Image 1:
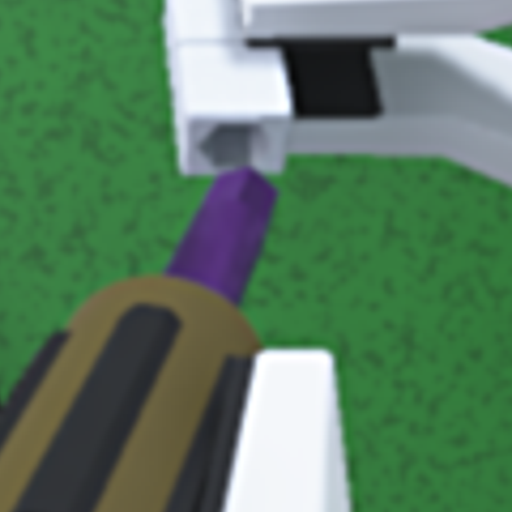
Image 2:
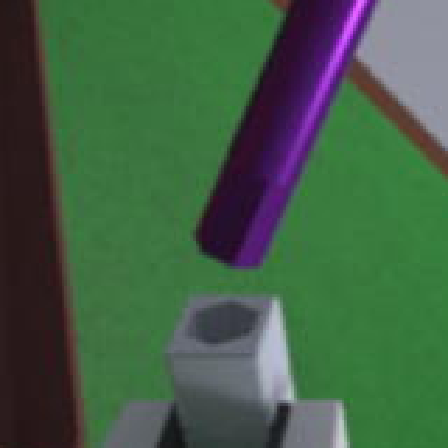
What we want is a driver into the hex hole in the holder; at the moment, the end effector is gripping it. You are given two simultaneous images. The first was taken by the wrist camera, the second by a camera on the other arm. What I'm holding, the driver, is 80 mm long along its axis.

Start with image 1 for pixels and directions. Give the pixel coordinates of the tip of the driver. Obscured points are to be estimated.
x=245, y=196

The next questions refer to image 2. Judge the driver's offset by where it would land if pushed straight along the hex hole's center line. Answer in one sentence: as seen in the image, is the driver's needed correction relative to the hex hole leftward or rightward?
Its needed correction is leftward.

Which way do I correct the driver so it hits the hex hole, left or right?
left

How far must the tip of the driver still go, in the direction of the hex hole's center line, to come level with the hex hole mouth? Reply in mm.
9 mm

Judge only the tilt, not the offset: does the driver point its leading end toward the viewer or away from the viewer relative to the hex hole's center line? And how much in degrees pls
Toward, 9.1 degrees

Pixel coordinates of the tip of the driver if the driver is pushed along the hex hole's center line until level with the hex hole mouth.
x=238, y=322

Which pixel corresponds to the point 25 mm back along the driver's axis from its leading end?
x=321, y=31

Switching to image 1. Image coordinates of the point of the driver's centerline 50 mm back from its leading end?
x=131, y=439

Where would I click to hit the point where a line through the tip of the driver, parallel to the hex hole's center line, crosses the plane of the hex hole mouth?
x=236, y=135

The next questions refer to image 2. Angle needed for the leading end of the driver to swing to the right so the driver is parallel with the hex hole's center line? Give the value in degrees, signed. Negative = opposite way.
31.1

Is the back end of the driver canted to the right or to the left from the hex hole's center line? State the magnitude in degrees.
Right, 31.1 degrees

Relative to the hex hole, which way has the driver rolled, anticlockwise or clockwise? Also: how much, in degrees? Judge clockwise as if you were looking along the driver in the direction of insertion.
Anticlockwise, 22.2 degrees

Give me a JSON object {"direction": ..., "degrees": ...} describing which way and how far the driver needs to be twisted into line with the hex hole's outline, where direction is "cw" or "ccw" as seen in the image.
{"direction": "cw", "degrees": 22.2}

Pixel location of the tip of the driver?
x=225, y=255

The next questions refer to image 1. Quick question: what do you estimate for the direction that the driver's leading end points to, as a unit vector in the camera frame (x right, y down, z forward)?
[0.00, -0.38, 0.93]

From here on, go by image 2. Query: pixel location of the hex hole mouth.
x=222, y=322

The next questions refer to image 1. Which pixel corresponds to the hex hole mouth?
x=236, y=145

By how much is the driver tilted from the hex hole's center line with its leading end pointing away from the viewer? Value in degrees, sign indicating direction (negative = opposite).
29.9

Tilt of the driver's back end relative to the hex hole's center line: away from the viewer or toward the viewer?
Toward
